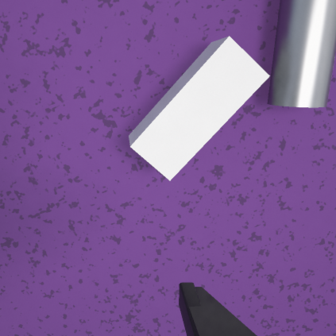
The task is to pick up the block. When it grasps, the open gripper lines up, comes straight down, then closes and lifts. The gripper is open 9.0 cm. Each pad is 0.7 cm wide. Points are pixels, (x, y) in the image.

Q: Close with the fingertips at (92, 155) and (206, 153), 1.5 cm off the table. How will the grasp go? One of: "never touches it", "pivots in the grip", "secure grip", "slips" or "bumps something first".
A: slips
